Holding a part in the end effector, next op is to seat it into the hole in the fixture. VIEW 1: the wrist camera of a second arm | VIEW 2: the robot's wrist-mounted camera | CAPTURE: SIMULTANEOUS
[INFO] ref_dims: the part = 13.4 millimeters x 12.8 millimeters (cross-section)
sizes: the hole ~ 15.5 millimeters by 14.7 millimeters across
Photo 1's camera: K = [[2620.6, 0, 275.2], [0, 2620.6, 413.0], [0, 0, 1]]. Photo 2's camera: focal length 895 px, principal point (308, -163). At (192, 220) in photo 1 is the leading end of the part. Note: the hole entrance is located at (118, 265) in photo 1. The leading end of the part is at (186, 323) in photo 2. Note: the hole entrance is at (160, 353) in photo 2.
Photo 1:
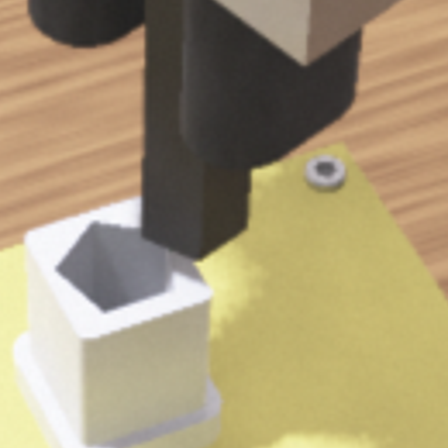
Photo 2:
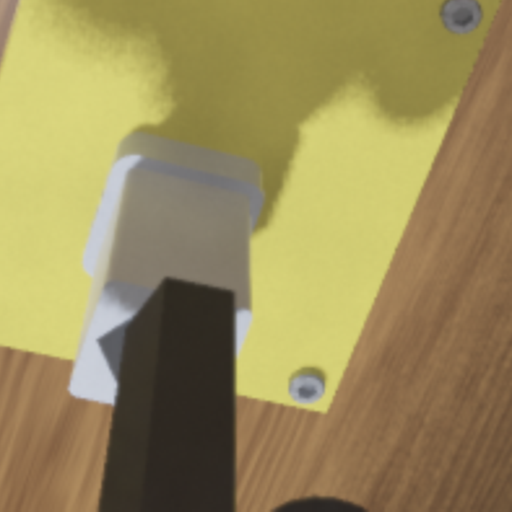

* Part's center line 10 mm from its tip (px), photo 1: (194, 165)
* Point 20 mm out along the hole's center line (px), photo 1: (119, 155)
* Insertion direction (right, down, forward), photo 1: [-0.05, 0.61, 0.79]
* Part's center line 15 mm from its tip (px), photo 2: (178, 439)
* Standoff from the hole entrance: 4.9 mm
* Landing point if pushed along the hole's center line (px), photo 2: (189, 292)
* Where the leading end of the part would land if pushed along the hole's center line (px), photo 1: (191, 246)

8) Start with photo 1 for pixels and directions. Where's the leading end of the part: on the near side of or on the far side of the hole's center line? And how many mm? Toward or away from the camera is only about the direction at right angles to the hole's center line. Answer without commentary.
3.5 mm to the far side

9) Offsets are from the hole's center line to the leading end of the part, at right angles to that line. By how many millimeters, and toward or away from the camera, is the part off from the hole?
3.5 mm away from the camera.

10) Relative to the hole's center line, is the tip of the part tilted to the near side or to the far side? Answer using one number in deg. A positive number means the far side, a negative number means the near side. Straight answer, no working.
0

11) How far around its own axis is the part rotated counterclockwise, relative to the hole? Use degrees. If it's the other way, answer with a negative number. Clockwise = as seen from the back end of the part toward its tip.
19

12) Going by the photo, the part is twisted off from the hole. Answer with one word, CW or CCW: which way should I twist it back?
CW

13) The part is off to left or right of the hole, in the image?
Right

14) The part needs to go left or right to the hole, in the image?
Left
